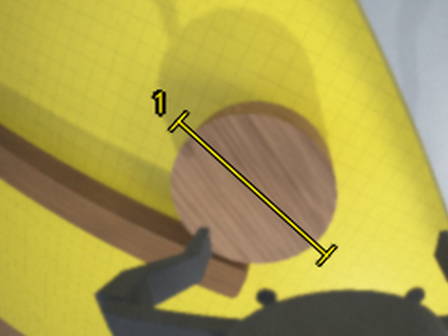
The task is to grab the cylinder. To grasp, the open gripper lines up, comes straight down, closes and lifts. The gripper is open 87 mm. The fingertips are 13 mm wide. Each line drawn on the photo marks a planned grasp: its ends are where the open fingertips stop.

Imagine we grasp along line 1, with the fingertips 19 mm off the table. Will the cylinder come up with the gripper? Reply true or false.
true
